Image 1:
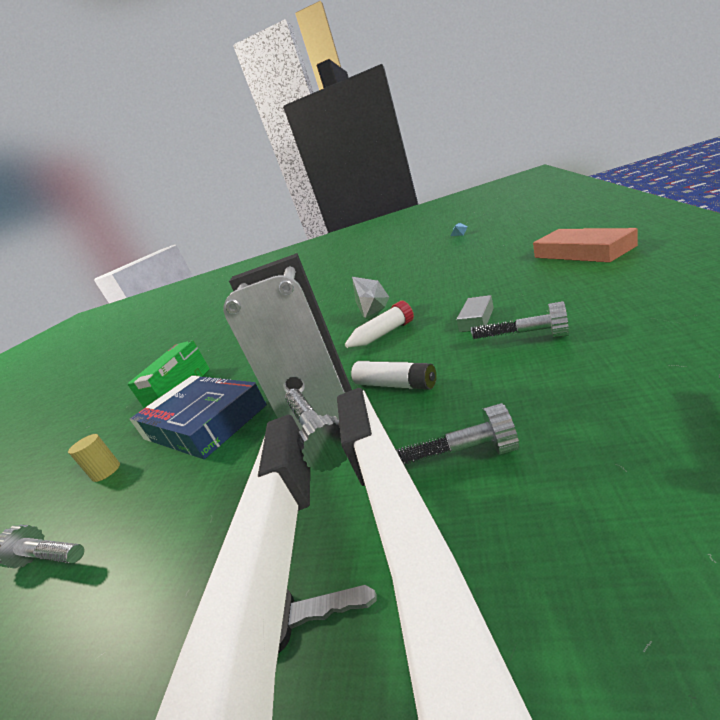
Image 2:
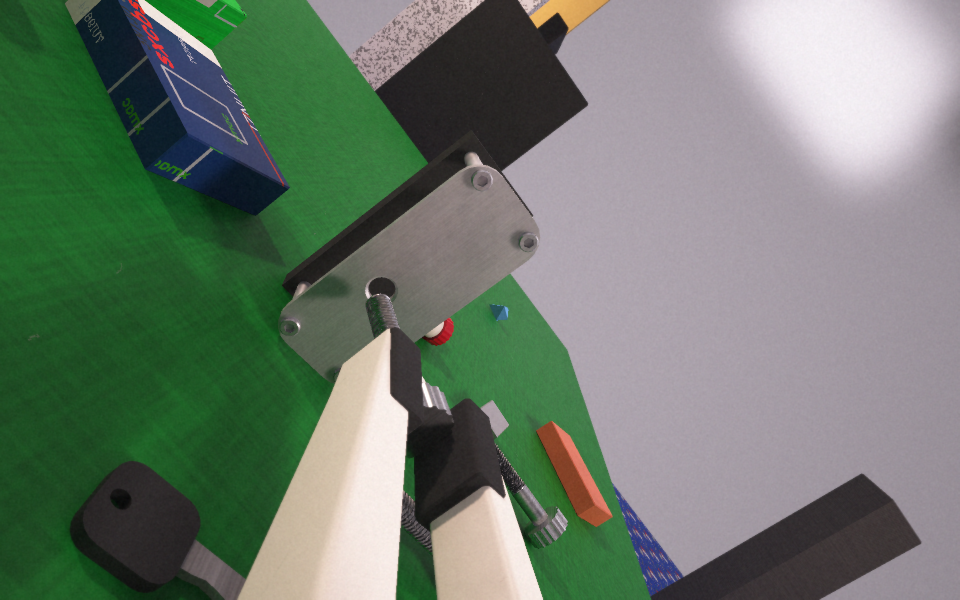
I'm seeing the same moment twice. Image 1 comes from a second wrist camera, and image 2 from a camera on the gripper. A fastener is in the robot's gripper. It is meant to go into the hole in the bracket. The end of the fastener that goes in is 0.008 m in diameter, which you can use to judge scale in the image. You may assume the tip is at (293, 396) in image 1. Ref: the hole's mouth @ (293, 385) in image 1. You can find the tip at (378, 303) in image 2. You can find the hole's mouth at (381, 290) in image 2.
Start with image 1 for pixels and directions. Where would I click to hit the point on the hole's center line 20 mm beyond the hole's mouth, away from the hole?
(291, 407)
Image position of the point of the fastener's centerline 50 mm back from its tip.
(327, 447)
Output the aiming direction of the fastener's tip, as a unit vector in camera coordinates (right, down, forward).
[-0.40, -0.28, 0.87]
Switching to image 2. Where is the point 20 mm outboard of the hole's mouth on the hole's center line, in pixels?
(379, 319)
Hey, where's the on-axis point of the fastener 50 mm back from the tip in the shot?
(415, 431)
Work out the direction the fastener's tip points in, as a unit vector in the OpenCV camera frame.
[-0.31, -0.61, 0.73]
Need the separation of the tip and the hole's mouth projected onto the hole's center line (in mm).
8.6 mm
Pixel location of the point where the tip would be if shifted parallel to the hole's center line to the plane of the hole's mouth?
(379, 291)
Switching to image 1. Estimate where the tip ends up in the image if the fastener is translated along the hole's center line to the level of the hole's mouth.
(294, 387)
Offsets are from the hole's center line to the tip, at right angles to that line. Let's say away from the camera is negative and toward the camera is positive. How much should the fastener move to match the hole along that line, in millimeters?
+0.8 mm
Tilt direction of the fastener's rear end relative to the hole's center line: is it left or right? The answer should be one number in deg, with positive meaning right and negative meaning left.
16
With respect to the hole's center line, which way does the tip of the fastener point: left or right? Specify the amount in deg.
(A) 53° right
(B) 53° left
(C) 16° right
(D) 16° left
D
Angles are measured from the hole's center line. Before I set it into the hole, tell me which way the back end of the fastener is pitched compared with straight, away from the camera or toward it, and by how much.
Toward the camera by 9°
